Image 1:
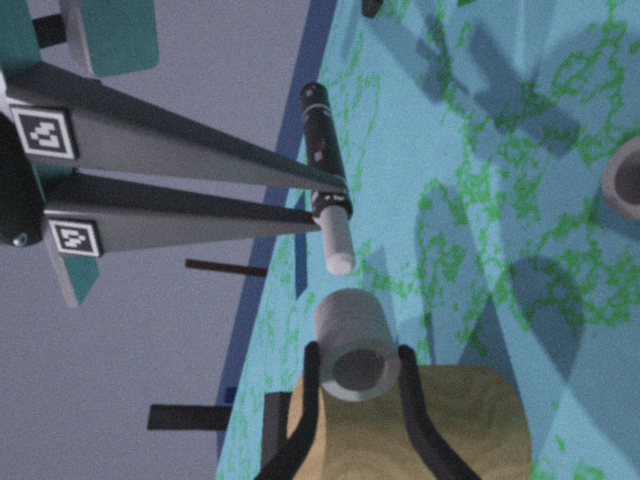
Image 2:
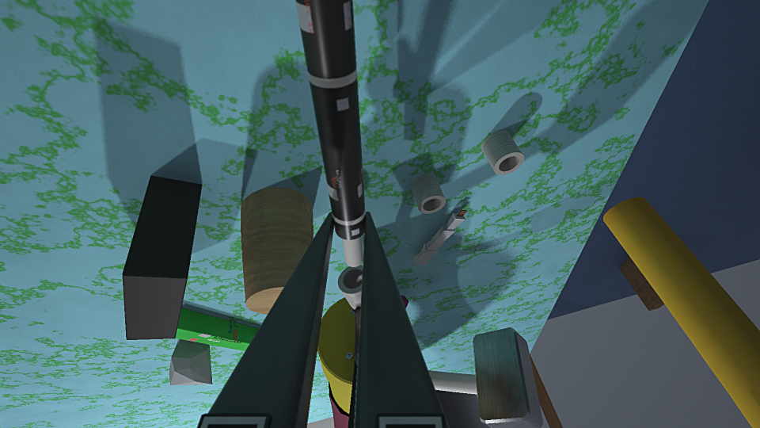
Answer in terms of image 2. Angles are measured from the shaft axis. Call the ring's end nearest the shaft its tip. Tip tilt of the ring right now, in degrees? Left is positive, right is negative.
+13°
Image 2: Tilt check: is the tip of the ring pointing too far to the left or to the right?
left
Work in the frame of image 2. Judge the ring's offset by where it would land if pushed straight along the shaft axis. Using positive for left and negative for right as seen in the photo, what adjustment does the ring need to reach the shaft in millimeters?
-1.5 mm
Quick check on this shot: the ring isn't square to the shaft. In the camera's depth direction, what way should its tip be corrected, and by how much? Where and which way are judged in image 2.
Toward the camera, 4°
